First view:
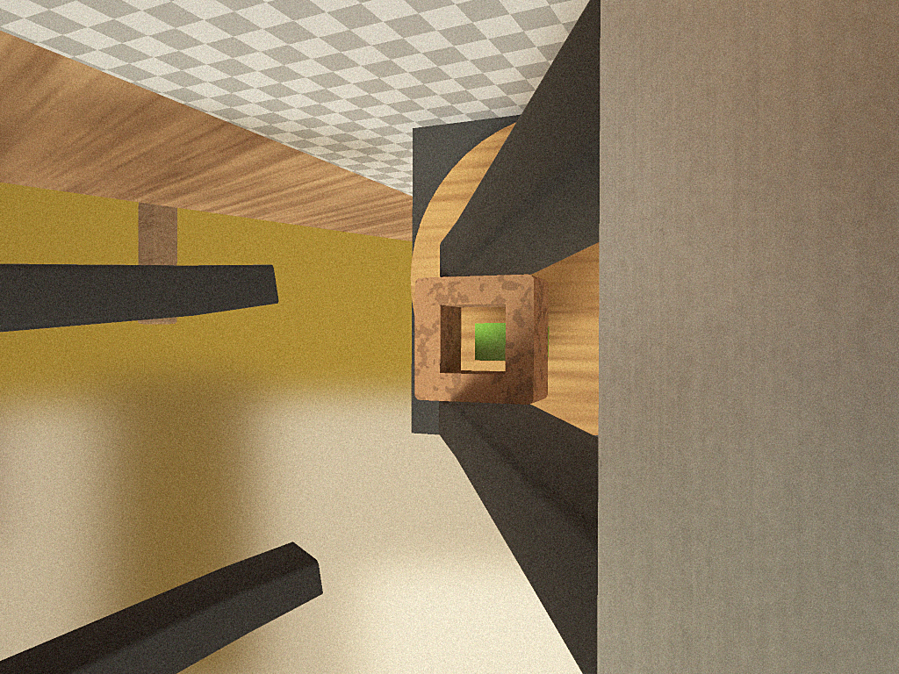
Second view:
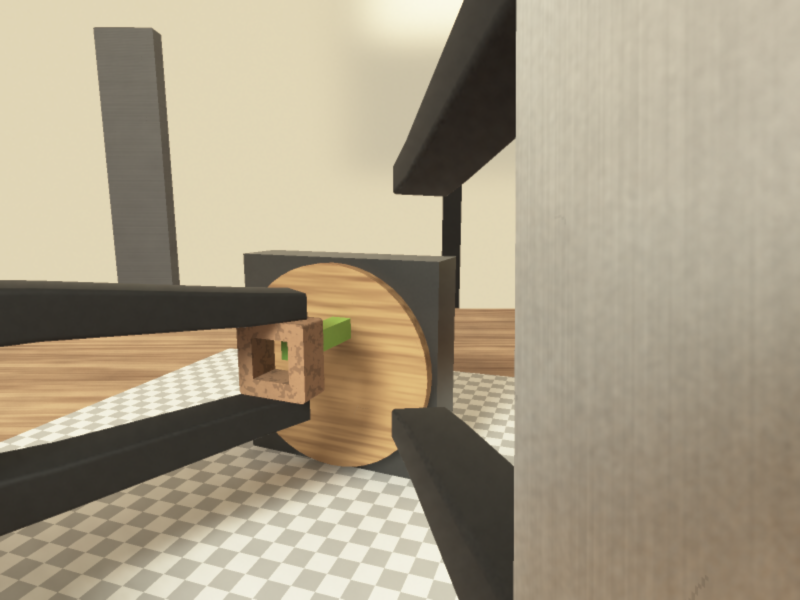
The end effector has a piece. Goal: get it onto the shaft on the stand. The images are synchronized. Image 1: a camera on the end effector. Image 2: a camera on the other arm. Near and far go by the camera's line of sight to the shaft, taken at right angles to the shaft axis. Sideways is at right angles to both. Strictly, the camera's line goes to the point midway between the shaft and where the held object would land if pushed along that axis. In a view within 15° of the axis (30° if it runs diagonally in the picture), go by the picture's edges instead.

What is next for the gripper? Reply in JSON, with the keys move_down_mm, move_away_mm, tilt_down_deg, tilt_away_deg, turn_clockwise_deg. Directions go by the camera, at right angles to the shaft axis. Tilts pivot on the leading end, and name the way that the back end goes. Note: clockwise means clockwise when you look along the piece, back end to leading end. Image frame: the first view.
{"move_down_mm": 0.7, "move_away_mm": -0.3, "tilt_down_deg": 0, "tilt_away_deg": 0, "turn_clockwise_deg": 0}
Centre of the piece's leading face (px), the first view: (491, 339)
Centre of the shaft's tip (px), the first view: (492, 341)
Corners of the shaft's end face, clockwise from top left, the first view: (475, 323), (510, 323), (510, 361), (474, 360)
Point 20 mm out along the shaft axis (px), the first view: (463, 342)
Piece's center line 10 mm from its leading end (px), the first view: (477, 339)
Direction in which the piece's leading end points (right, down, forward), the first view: [0.37, 0.00, 0.93]
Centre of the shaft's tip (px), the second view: (291, 349)
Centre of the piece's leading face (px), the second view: (291, 351)
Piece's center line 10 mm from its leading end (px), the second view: (275, 358)
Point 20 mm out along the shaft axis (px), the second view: (257, 364)
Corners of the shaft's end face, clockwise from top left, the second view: (280, 336), (301, 338), (301, 362), (281, 359)
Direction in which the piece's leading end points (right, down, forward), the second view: [0.38, -0.16, 0.91]
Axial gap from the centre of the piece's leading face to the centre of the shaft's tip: 0.2 mm
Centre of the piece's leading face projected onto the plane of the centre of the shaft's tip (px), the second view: (292, 351)
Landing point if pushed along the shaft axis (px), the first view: (491, 339)
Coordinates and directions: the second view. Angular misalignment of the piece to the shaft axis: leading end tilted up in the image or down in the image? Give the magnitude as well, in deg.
0°
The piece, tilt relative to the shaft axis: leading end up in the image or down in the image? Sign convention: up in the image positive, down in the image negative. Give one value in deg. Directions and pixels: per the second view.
0
